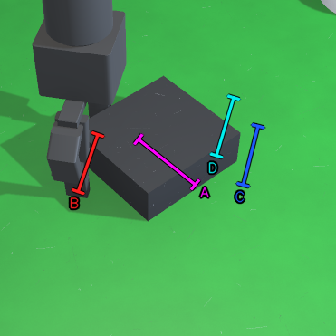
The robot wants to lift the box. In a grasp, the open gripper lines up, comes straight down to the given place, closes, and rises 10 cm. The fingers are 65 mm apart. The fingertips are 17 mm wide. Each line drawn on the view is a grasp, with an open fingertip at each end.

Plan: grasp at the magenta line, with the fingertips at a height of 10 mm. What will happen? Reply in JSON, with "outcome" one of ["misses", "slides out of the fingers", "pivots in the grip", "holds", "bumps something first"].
{"outcome": "bumps something first"}
